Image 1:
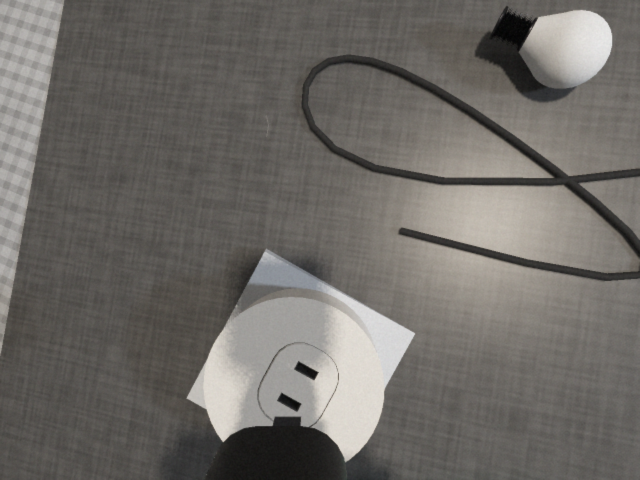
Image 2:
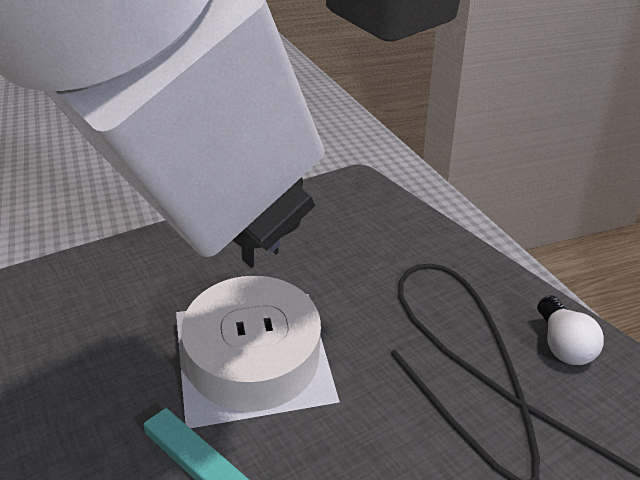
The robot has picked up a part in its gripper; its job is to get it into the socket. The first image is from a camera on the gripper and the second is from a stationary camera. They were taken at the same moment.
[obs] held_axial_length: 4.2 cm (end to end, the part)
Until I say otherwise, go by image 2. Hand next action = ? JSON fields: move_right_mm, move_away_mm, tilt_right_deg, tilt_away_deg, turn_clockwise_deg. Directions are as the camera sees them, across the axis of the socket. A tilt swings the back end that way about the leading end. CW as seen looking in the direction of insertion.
{"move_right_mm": -3.8, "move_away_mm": 0.0, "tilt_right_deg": -1, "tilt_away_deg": 2, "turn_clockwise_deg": 28}
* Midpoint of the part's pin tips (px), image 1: [288, 445]
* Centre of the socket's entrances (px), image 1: [297, 386]
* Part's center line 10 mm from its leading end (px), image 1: [284, 471]
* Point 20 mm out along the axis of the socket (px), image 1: [290, 412]
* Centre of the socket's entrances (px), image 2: [254, 326]
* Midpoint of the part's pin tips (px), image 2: [260, 257]
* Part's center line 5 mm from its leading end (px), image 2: [260, 248]
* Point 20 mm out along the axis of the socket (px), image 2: [253, 296]
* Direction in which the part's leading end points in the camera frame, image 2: [-0.06, 0.72, 0.69]
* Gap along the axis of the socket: 43.5 mm
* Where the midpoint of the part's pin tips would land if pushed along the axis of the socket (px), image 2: [262, 325]
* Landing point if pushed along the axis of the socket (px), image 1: [303, 377]
